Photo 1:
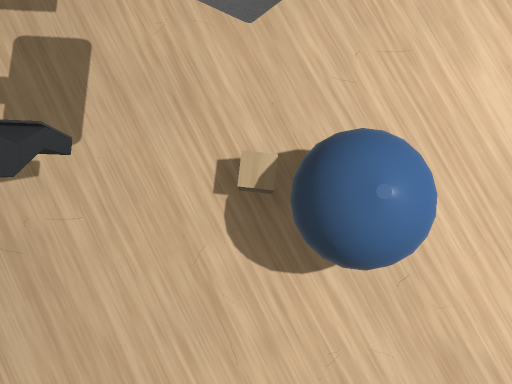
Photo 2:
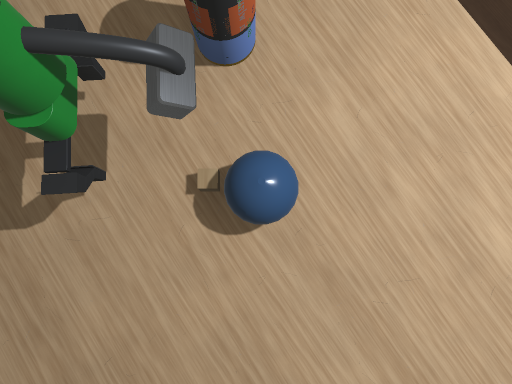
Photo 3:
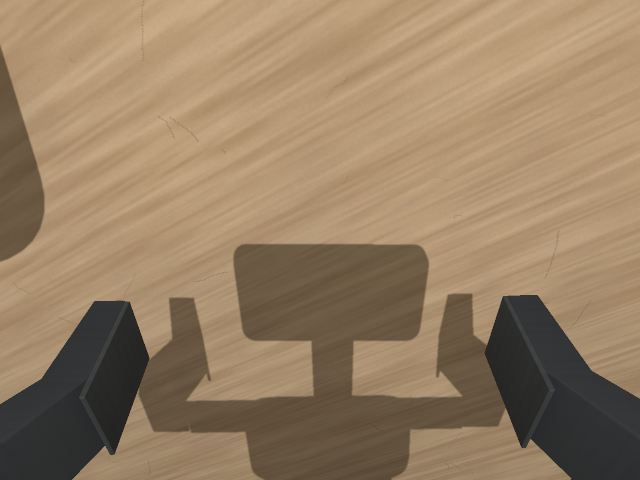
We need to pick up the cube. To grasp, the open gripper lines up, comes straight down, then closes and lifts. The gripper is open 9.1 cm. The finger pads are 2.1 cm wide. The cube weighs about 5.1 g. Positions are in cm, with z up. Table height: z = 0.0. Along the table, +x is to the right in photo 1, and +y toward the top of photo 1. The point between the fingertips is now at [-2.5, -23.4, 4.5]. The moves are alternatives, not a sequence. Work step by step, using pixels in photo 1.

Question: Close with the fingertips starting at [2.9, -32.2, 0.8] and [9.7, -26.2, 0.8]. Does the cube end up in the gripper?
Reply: Open fingertips: [179, 225] and [294, 124]
Their height above the table: 0.8 cm
Way in: clear.
The fingers overlap it by 1.3 cm from their tips.
Width at the pads: 2.8 cm
Once gripped, the pads press on it head-on.
Weight: about 5.1 g
Center of mass: [257, 173], 0.5 cm horizontally from the middle of where it's gripped
The pads can hold that.
Answer: Yes

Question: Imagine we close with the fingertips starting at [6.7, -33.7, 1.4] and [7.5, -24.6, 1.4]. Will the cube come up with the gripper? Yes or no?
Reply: Open fingertips: [243, 251] and [258, 94]
Their height above the table: 1.4 cm
Way in: clear.
The fingers overlap it by 0.6 cm from their tips.
Width at the pads: 2.0 cm
Once gripped, the pads press on it head-on.
Weight: about 5.1 g
Center of mass: [257, 173], 0.3 cm horizontally from the middle of where it's gripped
The pads can hold that.
Answer: Yes

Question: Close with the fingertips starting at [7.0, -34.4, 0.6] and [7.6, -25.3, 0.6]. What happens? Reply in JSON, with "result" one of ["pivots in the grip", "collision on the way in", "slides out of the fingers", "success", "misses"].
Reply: Open fingertips: [249, 263] and [259, 111]
Their height above the table: 0.6 cm
Way in: clear.
The fingers overlap it by 1.5 cm from their tips.
Width at the pads: 1.9 cm
Once gripped, the pads press on it head-on.
Weight: about 5.1 g
Center of mass: [257, 173], 0.3 cm horizontally from the middle of where it's gripped
The pads can hold that.
Answer: {"result": "success"}

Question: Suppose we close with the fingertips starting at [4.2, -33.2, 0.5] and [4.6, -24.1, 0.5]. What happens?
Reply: Open fingertips: [202, 242] and [211, 93]
Their height above the table: 0.5 cm
Way in: clear.
Between the pads: nothing. They close 0.9 cm to the side of it.
Answer: The fingers miss it, and close on air.
